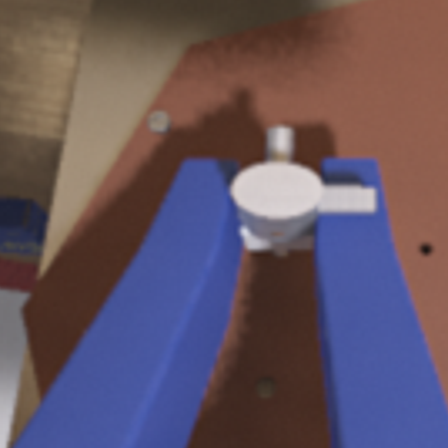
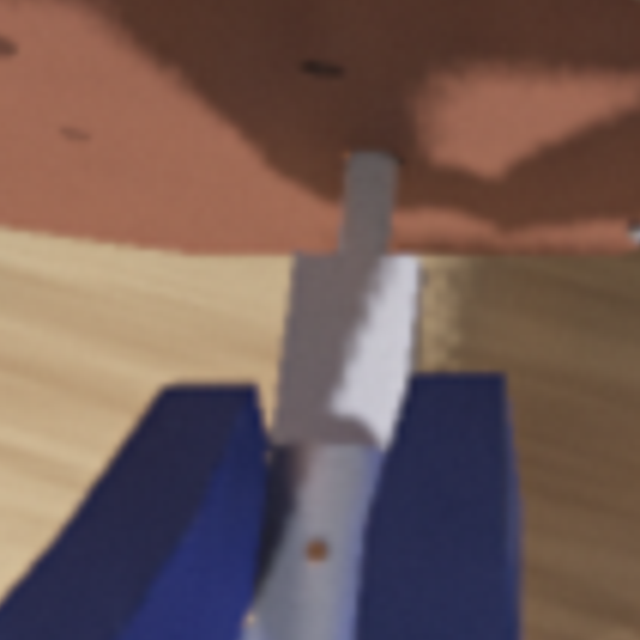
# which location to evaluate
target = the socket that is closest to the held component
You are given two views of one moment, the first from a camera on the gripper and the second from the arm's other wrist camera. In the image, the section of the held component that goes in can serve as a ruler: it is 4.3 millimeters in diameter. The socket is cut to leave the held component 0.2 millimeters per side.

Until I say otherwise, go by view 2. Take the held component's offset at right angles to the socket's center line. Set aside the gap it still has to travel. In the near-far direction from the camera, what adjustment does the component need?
Move it farther from the camera.
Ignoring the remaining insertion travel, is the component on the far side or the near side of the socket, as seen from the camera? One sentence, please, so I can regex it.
It is on the near side.
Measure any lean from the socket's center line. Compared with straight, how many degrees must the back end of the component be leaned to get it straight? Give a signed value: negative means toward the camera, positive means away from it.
+7.1°
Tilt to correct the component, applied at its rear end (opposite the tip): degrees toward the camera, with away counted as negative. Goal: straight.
-7.1°
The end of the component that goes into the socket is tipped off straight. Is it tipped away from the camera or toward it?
away
